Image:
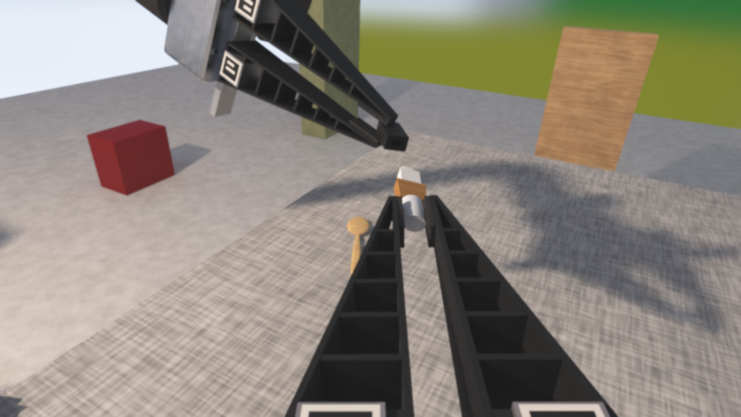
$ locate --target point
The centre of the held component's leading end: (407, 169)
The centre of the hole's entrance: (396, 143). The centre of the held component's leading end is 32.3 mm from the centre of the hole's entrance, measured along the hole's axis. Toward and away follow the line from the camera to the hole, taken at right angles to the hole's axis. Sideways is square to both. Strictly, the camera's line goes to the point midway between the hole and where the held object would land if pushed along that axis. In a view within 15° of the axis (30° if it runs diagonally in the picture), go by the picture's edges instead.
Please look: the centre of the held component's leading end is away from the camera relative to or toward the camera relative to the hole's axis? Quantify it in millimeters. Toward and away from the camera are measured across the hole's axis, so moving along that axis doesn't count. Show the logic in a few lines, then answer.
Leading end at (407, 169), hole at (396, 143)
Gap along the axis ≈ 32.3 mm
Pushed straight in, it lands at (391, 143)
Its miss has a component of 2.8 px toward the camera
Scale that way ≈ 1.64 px/mm
Offset = 2.8 / 1.64 = 1.7 mm
Answer: toward, 1.7 mm
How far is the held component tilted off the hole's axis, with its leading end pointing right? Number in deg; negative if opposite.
9
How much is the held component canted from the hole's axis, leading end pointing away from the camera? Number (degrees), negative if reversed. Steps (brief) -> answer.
Leading end at (407, 169)
50 mm back along its center line: (414, 223)
If it were straight, that would be at (441, 225)
The difference has a component of 13.4 px toward the camera
At about 2.04 px/mm, that's 13.4 / 2.04 = 6.6 mm
Its rear end leans asin(6.6 / 50) = 8° that way, so its leading end points away from the camera
Answer: 8
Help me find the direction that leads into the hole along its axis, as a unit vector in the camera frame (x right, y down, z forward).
[-0.19, -0.51, 0.84]
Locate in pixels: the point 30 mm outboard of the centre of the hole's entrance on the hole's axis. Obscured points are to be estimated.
(411, 167)
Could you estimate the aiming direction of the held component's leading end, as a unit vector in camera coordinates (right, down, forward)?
[0.02, -0.50, 0.87]
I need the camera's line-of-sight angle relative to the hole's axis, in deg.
27°
